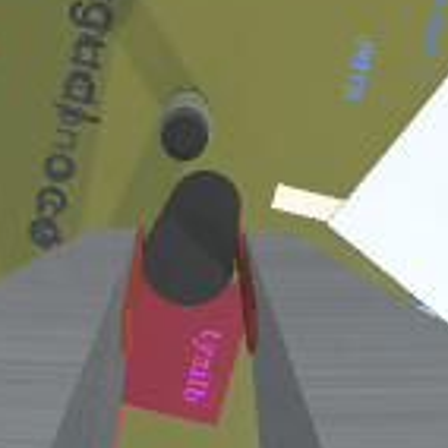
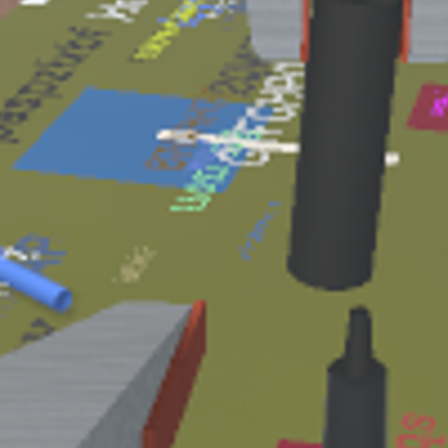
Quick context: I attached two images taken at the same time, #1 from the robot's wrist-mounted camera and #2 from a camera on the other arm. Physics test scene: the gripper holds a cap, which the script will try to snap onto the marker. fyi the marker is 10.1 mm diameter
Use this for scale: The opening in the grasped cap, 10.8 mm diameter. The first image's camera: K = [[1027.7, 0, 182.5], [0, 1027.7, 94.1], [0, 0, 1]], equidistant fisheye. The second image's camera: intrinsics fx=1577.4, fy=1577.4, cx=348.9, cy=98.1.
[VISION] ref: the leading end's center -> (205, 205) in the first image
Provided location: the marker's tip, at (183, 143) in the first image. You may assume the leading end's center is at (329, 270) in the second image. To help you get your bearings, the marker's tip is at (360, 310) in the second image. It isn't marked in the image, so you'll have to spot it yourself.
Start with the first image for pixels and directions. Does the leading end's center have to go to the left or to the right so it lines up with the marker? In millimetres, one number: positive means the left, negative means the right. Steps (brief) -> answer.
Leading end at (205, 205), marker at (183, 143)
Gap along the axis ≈ 0.6 mm
Pushed straight on, it lands at (205, 205)
Its miss has a component of 21.5 px to the right
Scale that way ≈ 5.42 px/mm
Offset = 21.5 / 5.42 = 4.0 mm
So: +4.0

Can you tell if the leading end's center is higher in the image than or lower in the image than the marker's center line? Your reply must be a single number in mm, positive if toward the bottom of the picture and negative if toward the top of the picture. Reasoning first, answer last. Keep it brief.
Leading end at (205, 205), marker at (183, 143)
Gap along the axis ≈ 0.6 mm
Pushed straight on, it lands at (205, 205)
Its miss has a component of 61.8 px toward the bottom of the picture
Scale that way ≈ 5.36 px/mm
Offset = 61.8 / 5.36 = 11.5 mm
So: +11.5
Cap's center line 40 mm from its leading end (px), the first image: (190, 251)
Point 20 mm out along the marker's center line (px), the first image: (182, 156)
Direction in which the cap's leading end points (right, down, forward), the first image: [0.07, -0.06, 1.00]
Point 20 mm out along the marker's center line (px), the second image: (365, 189)
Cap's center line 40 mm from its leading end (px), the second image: (354, 29)
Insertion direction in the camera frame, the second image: [-0.03, 0.93, 0.37]
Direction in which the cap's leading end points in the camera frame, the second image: [-0.10, 0.92, 0.37]
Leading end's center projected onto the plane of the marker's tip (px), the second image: (329, 273)
